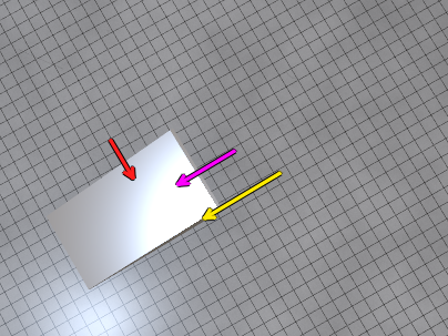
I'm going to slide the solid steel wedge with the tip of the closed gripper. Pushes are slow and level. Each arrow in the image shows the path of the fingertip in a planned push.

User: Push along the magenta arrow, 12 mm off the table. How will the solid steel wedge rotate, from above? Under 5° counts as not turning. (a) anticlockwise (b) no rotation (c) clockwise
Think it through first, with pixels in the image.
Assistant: The push goes from [234, 151] to [178, 184].
In the image, it goes mostly left.
The center of mass is at [148, 202].
The push's line passes through the center of mass.
Pushing left, through the center of mass, slides it with almost no turn.
Answer: b
